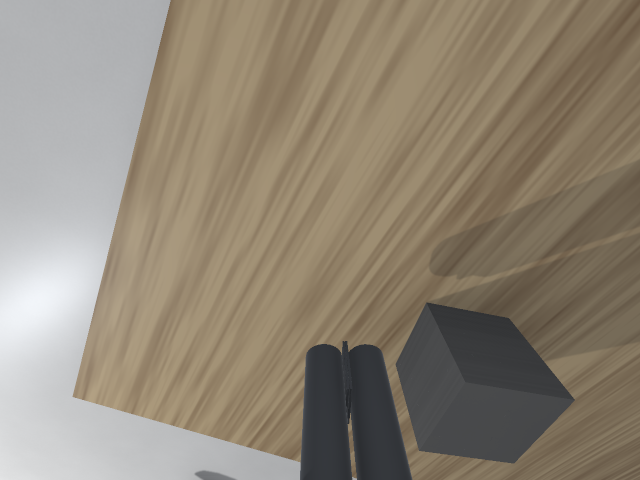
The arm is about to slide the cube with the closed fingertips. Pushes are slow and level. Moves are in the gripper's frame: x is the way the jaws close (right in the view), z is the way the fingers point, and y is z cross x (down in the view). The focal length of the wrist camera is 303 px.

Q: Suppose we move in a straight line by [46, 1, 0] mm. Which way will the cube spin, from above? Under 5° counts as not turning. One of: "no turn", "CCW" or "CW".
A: CW

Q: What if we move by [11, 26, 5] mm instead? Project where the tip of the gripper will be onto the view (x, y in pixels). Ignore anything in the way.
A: [364, 392]

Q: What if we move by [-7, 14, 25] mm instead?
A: [323, 337]
